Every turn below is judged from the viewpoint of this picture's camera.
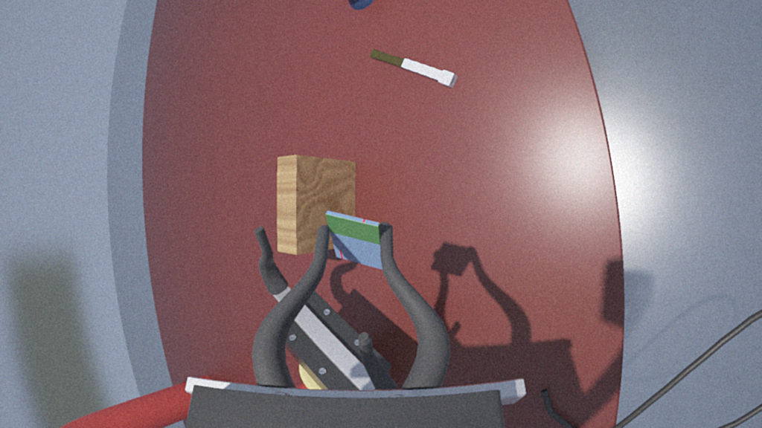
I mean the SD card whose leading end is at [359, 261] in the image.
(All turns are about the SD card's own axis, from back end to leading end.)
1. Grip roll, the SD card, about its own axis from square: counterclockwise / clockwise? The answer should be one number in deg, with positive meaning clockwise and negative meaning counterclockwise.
20
